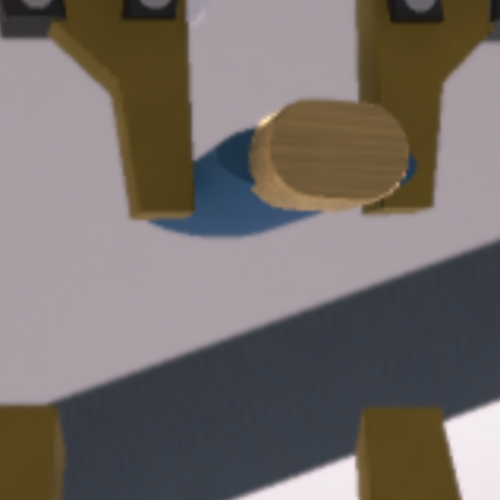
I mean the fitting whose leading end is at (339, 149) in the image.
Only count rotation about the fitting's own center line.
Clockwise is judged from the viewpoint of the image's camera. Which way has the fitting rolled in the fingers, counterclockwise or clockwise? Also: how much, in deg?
Clockwise, 5 degrees
